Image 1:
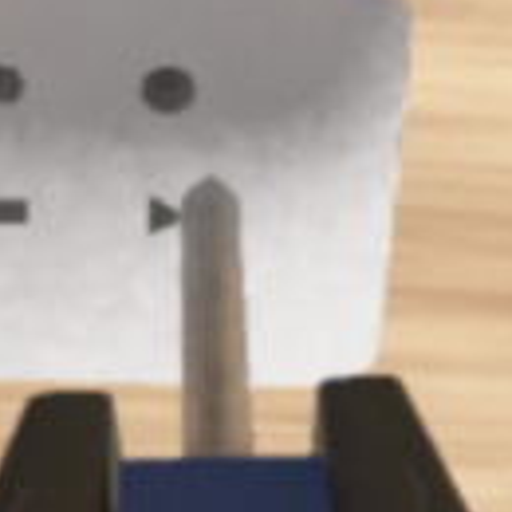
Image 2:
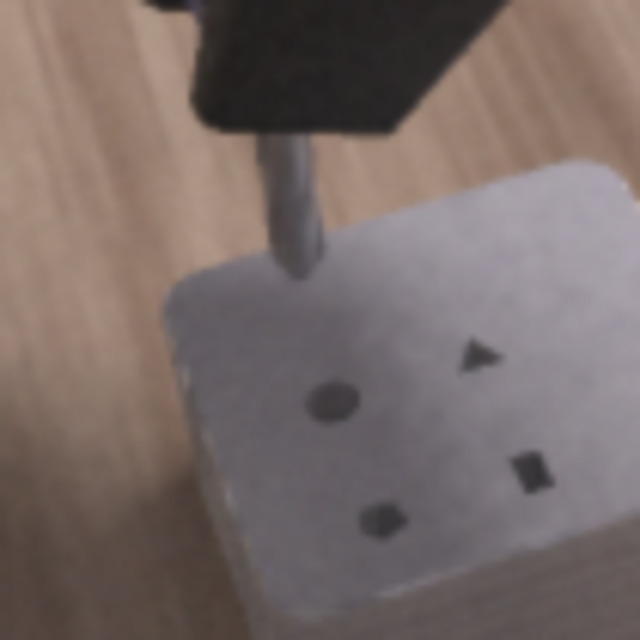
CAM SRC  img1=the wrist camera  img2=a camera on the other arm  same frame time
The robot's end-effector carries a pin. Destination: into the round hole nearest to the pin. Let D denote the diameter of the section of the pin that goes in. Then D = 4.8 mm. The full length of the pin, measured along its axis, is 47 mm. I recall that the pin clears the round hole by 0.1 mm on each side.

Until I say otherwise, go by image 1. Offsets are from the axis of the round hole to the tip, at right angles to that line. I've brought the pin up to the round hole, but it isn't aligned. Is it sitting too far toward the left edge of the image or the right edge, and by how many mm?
The right edge, 4 mm
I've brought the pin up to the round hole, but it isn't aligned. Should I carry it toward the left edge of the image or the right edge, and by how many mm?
The left edge, 4 mm
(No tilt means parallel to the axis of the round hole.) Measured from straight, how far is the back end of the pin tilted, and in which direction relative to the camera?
2°, away from the camera
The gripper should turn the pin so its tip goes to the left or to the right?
So the tip goes to the right.
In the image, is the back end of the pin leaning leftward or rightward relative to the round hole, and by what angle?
Rightward, 2°
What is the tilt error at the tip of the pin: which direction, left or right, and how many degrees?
Left, 2°
